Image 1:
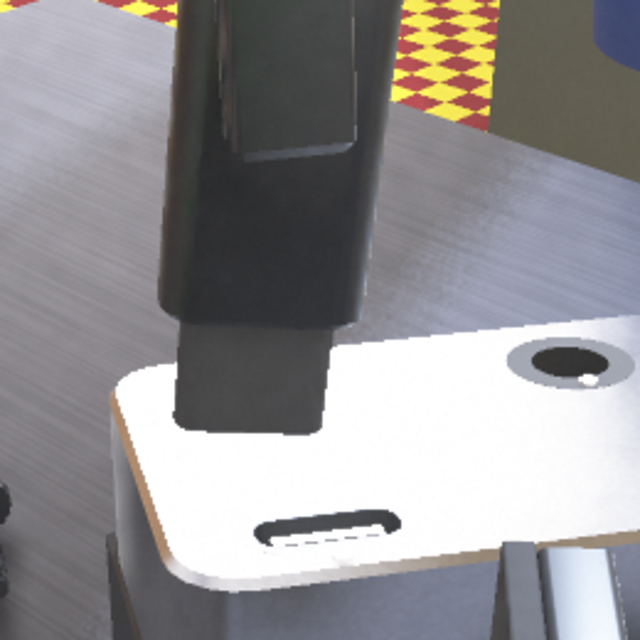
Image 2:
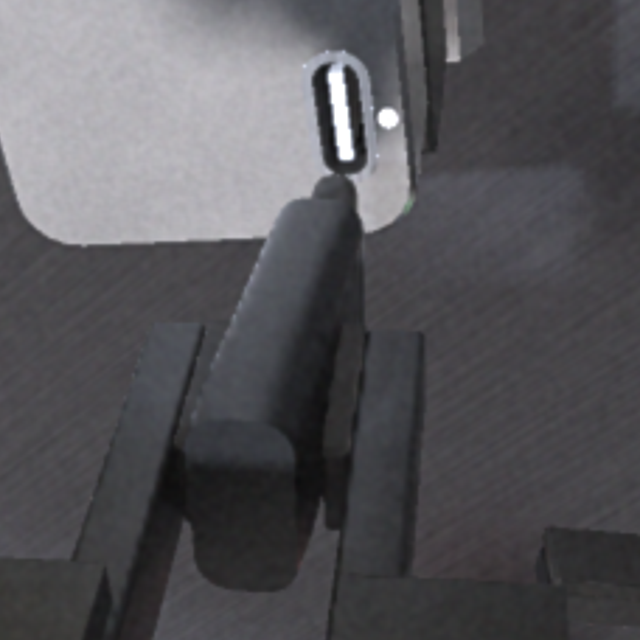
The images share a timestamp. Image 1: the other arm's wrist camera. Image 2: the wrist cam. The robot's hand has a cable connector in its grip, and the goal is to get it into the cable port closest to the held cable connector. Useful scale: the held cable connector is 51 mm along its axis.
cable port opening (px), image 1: [327, 528]
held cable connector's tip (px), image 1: [247, 424]
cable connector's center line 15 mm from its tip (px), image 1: [263, 262]
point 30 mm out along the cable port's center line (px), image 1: [330, 217]
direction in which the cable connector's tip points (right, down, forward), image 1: [-0.08, 0.88, 0.48]
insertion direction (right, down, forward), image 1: [0.03, 0.86, 0.51]
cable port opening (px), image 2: [340, 119]
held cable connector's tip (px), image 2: [336, 230]
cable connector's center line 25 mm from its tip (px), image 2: [298, 344]
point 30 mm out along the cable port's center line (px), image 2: [305, 265]
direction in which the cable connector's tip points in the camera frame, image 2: [0.12, -0.50, 0.86]
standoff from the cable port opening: 11.6 mm
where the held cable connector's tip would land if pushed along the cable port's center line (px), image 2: [348, 178]
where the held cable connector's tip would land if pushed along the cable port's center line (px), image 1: [249, 537]
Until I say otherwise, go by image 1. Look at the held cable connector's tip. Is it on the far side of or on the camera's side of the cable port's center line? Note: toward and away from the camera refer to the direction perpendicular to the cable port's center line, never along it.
camera's side
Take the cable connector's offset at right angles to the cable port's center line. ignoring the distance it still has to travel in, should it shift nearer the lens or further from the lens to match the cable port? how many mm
further from the lens, 1.7 mm
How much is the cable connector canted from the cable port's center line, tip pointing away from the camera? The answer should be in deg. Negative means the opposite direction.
-2.5
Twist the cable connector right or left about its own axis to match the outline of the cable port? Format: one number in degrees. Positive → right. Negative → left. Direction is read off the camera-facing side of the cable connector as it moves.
5.1
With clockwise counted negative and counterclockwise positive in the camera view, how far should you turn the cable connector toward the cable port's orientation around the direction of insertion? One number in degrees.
+5.1°
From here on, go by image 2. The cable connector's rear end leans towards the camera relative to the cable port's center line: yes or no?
yes
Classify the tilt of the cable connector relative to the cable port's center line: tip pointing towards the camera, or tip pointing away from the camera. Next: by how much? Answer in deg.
5.9° away
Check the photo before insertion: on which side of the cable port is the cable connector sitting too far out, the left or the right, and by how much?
The right, 2.3 mm
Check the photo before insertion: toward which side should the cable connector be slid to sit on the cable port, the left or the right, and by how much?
The left, 2.3 mm
